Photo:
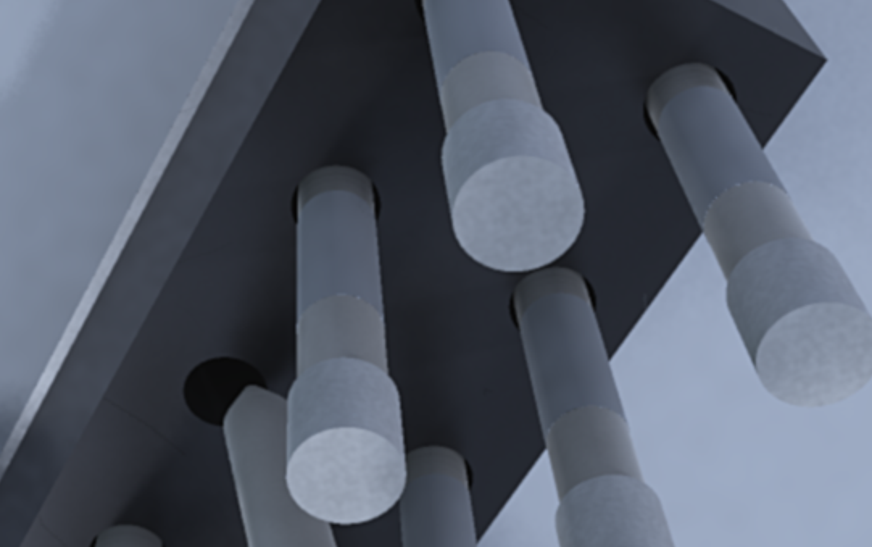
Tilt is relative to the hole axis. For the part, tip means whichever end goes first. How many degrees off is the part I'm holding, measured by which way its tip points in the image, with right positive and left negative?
-8°
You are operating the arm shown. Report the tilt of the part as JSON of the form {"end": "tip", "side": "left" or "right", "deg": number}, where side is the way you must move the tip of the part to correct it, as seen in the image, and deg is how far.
{"end": "tip", "side": "right", "deg": 8}
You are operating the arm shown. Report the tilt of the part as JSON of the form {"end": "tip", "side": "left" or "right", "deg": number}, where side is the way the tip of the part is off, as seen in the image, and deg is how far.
{"end": "tip", "side": "left", "deg": 8}
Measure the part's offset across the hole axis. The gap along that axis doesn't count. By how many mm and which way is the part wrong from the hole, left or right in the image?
3.6 mm right
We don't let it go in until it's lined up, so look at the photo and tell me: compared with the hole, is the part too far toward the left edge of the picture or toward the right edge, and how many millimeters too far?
Toward the right edge, 3.6 mm
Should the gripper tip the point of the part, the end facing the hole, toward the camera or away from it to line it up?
Toward the camera
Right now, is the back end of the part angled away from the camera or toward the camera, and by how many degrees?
Toward the camera, 7 degrees
